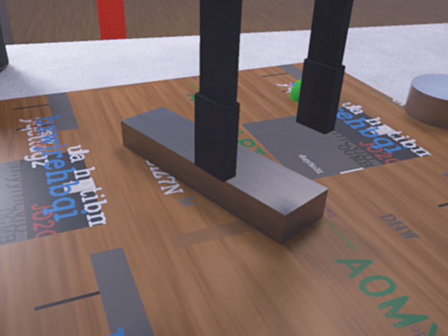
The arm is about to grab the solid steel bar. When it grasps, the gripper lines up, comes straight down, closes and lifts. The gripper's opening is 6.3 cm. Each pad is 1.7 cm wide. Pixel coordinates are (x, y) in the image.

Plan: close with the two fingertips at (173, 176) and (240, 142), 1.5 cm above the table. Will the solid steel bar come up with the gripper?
Yes
